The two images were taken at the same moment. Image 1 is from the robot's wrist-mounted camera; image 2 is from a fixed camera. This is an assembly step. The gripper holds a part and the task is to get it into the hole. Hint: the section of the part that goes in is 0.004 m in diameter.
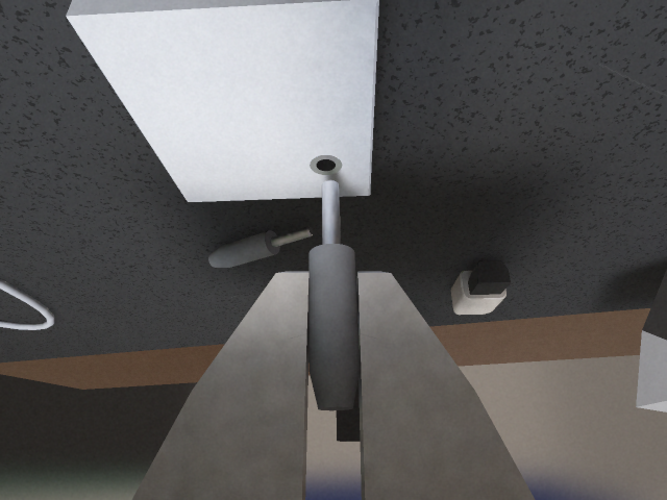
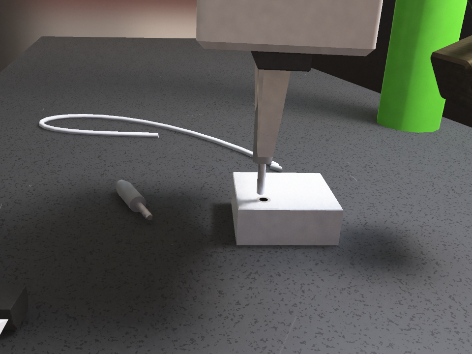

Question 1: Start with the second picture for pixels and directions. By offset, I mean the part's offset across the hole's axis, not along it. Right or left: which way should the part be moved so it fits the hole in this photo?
right

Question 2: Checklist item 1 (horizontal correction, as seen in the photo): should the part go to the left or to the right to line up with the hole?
Right

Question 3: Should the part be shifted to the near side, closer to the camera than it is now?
No

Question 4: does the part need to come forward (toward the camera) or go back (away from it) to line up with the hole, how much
back, 1.1 mm
